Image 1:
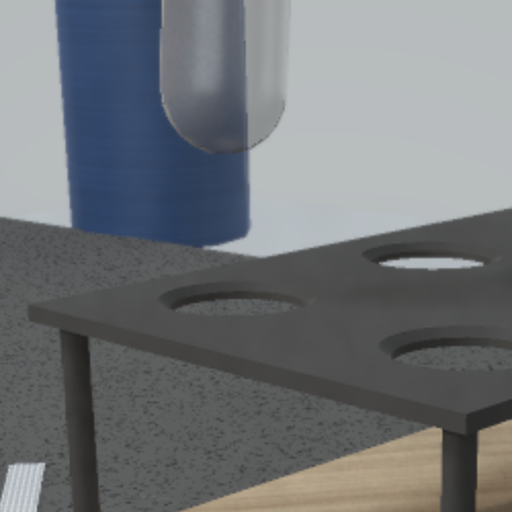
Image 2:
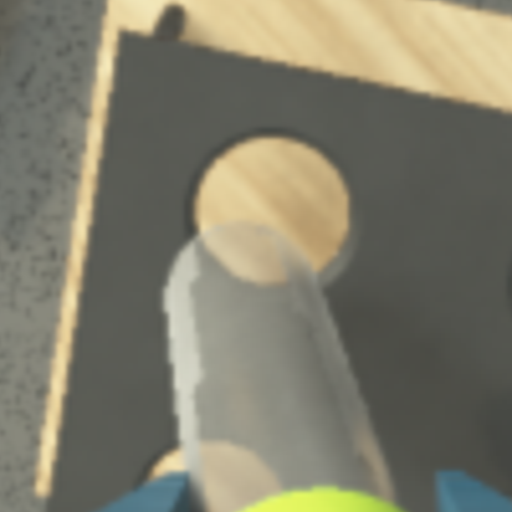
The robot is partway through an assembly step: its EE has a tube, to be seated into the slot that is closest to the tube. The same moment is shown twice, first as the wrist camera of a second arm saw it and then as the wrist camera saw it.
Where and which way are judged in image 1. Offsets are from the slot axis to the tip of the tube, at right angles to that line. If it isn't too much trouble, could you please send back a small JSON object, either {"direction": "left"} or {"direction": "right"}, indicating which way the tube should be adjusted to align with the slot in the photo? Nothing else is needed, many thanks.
{"direction": "right"}
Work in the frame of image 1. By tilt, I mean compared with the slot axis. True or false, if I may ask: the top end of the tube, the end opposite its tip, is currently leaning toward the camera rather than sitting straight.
False
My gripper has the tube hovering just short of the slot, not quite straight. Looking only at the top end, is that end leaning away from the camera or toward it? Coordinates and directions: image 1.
Away from the camera.
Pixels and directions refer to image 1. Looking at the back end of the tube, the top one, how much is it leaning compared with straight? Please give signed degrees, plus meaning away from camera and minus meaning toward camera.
+6°
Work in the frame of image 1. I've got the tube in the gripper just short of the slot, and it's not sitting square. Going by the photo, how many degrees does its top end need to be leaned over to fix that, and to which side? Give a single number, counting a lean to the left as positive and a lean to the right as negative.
3°
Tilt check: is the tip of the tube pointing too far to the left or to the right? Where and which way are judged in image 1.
left
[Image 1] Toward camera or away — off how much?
4.3 mm toward the camera.
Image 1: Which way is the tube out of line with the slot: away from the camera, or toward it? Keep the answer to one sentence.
It is out of line toward the camera.
